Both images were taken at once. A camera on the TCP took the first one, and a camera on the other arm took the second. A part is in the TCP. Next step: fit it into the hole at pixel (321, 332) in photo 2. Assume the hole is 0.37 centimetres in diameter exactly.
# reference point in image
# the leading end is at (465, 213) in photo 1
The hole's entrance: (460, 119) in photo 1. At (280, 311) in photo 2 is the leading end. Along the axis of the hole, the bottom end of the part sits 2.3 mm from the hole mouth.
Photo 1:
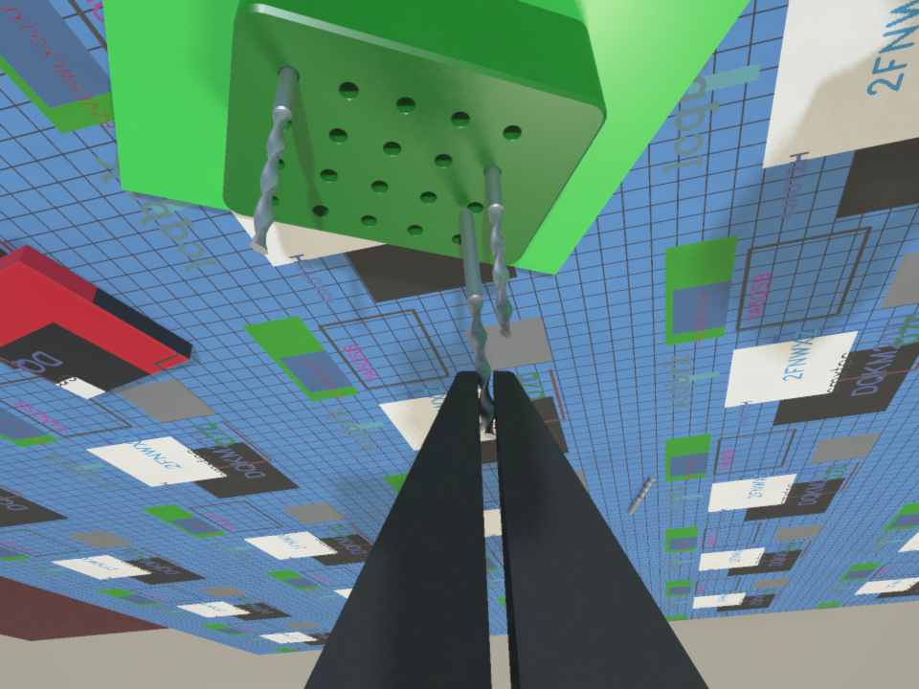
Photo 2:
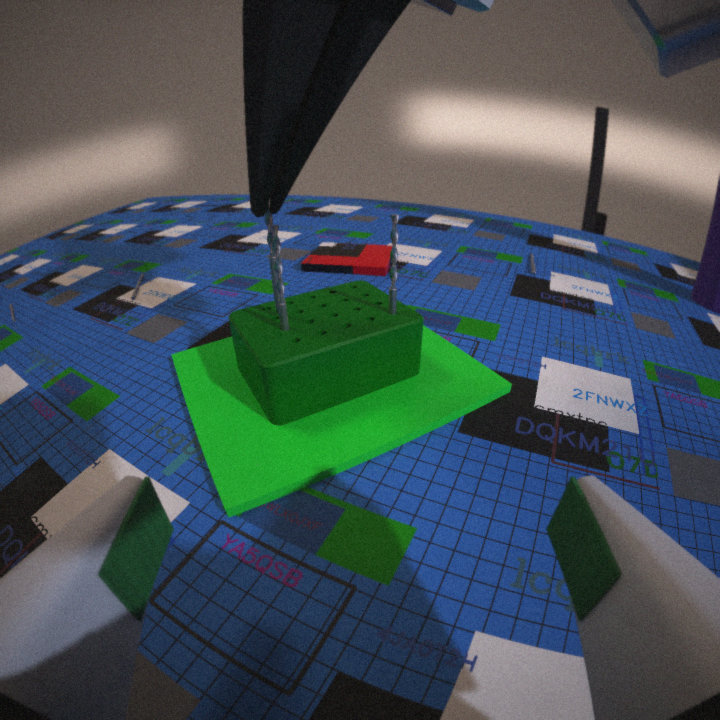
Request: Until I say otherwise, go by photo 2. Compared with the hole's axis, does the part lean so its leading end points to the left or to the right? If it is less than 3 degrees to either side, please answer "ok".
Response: ok
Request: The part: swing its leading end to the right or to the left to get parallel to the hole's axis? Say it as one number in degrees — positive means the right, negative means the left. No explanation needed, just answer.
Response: -1
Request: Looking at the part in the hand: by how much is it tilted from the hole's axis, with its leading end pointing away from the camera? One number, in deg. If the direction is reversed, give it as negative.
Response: 2
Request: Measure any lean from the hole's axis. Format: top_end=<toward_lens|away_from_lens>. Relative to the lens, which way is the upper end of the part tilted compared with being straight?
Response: top_end=toward_lens
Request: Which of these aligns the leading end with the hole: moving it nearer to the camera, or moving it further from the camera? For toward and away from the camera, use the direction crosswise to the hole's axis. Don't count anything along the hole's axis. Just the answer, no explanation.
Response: nearer
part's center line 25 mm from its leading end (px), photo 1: (475, 298)
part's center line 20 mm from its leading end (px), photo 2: (274, 269)
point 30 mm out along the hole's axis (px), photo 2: (317, 260)
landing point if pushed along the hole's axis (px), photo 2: (280, 316)
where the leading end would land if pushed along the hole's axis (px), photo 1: (465, 205)
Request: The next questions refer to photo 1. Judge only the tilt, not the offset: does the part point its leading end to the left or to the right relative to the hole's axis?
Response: left
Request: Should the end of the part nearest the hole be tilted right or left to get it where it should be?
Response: right
